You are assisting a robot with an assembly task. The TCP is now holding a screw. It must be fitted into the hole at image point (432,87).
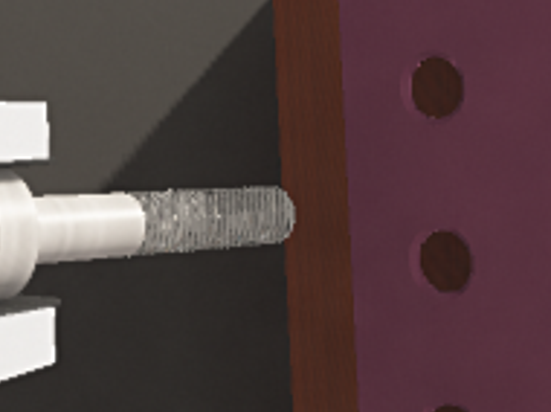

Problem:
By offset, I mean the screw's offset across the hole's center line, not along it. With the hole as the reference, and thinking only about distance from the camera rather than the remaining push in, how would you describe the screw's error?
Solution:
Further from the camera than the target
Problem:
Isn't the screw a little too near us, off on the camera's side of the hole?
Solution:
No
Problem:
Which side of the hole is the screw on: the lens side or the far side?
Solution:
the far side
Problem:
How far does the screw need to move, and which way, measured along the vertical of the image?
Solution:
15.7 mm toward the top
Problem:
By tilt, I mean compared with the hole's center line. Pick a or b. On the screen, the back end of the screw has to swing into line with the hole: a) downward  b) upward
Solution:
a
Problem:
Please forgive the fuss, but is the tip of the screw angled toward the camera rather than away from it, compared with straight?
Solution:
Yes
